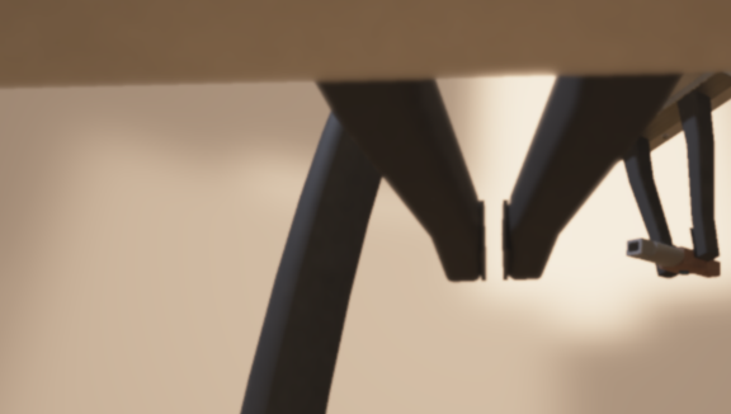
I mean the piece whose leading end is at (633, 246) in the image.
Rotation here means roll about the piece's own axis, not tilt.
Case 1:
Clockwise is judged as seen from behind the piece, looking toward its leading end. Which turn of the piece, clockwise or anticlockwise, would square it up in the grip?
Clockwise

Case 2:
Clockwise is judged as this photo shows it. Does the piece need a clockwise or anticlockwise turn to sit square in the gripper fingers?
Anticlockwise

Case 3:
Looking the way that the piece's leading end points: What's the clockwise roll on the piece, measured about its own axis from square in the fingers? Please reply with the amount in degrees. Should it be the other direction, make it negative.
-15

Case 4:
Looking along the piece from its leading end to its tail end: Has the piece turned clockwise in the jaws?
Yes
